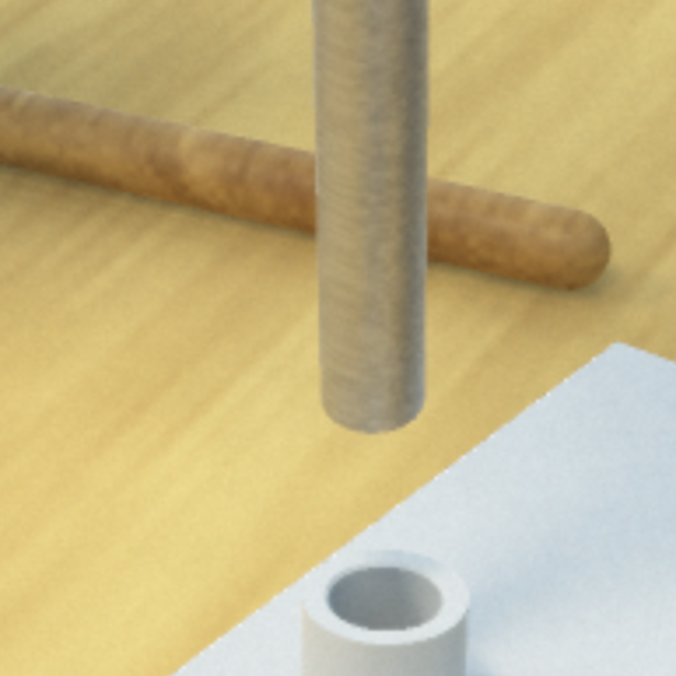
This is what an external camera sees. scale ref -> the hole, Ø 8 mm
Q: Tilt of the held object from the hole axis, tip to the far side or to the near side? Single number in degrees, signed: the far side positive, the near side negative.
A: 13

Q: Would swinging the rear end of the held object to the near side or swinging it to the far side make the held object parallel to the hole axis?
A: Far side

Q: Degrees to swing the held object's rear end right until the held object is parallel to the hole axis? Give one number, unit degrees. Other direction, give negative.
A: 1

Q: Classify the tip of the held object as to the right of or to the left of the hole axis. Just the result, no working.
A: Left

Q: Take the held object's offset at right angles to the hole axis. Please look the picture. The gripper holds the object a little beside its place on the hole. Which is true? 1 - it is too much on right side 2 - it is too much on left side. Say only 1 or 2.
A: 2

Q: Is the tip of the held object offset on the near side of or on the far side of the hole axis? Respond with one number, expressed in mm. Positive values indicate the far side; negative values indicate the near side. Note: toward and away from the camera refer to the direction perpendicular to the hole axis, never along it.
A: 0.3

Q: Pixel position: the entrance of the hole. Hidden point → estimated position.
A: (385, 595)

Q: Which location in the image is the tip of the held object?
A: (372, 396)

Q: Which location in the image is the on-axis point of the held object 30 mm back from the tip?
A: (371, 38)

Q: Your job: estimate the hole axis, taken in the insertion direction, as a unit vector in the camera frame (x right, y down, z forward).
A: [-0.03, 0.82, 0.57]

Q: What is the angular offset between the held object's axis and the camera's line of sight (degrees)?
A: 46°

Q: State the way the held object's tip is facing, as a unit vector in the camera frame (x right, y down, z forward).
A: [-0.01, 0.67, 0.74]

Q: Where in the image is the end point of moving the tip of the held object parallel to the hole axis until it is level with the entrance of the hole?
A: (367, 592)
